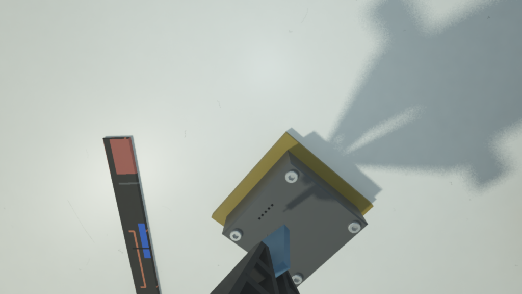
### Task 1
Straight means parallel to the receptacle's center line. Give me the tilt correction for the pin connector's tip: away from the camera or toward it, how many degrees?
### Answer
Toward the camera, 6.2°
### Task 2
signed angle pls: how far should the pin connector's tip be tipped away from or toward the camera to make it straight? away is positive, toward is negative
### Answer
-6.2°
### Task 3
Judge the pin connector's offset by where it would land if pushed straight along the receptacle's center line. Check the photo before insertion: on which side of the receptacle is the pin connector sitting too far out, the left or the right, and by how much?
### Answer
The right, 4.5 mm
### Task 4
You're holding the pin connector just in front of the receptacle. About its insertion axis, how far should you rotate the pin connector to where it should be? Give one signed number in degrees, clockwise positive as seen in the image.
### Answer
-9.6°
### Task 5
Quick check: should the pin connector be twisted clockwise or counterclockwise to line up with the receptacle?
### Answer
counterclockwise
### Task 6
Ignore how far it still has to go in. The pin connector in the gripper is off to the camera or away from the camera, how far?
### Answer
Away from the camera, 1.7 mm.
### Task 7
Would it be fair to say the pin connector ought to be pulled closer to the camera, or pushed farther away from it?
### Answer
pulled
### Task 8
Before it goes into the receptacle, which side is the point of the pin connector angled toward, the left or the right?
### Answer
It's angled toward the right.
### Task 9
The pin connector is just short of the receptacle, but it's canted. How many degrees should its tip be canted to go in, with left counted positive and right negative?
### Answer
+3.9°
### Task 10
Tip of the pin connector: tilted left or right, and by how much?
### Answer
Right by 3.9°
